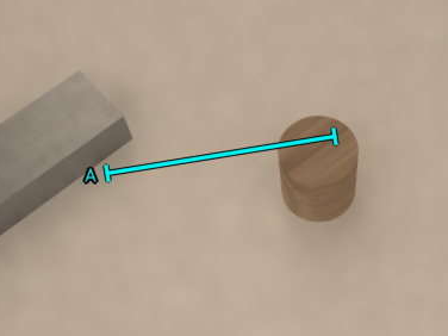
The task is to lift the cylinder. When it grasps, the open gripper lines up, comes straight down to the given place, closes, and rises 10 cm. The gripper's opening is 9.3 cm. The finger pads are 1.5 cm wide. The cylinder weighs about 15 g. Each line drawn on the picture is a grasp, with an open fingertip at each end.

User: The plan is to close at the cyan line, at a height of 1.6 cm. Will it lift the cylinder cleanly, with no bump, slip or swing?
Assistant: No
